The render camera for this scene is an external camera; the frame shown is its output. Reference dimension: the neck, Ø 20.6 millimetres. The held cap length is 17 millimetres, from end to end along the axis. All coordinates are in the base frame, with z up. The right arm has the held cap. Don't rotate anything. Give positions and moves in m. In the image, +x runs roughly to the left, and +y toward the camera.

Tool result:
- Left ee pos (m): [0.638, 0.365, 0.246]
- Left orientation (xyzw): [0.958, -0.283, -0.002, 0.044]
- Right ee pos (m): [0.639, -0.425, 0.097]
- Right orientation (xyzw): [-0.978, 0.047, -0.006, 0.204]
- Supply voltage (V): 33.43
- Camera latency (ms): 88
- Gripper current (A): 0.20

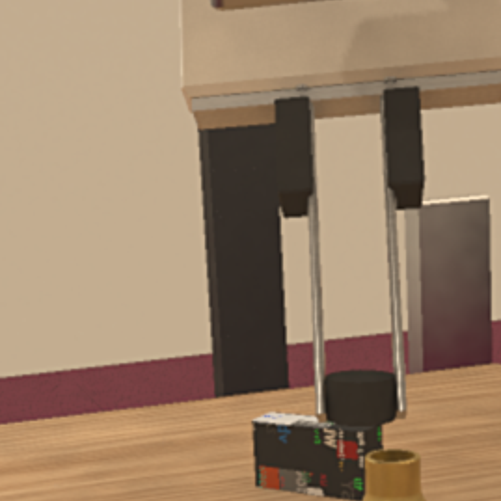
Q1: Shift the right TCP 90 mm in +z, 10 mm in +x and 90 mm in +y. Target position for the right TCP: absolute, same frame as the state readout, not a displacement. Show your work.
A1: Now at [0.639, -0.425, 0.097]
Move by [0.010, 0.090, 0.090]
x: 0.639 + 0.010 = 0.649
y: -0.425 + 0.090 = -0.335
z: 0.097 + 0.090 = 0.187
Answer: [0.649, -0.335, 0.187]

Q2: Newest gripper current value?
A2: 0.20 A
